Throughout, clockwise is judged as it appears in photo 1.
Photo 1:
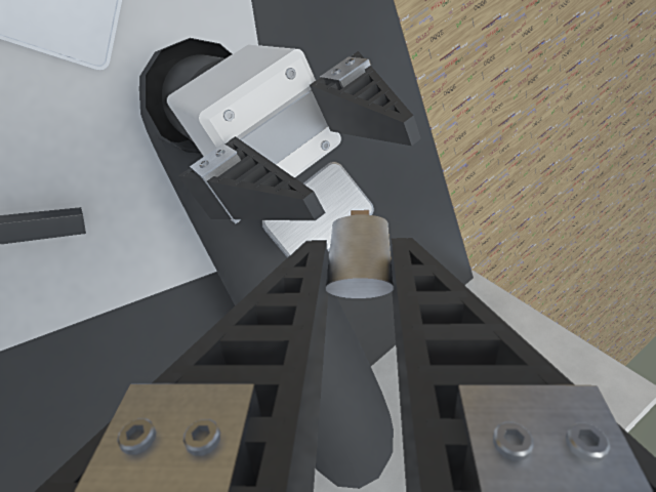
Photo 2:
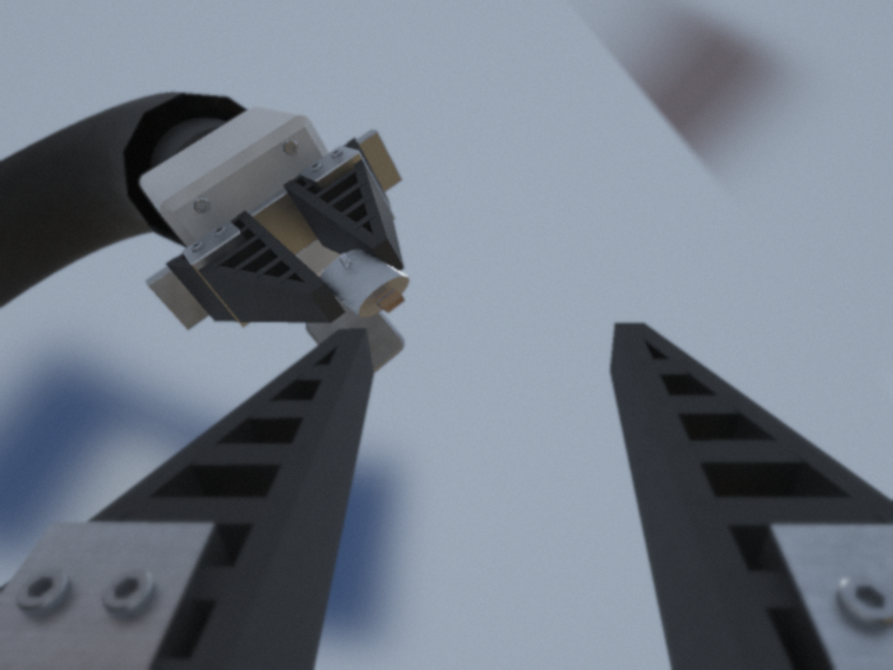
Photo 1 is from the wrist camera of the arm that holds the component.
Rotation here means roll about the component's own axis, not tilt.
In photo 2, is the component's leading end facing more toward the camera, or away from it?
Toward

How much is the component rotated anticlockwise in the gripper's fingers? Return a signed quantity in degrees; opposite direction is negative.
0
